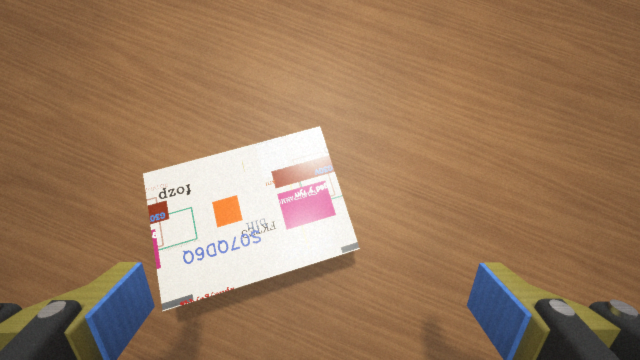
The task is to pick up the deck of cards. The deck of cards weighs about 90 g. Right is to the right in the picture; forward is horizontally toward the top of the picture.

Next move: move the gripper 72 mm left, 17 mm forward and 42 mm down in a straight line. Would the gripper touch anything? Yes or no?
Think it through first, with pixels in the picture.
Path of the gripper's tip: [313, 284] to [167, 234]
Height above the table: 55 mm to 13 mm
After 64 mm, a finger hits the deck of cards at [322, 259].
Answer: Yes
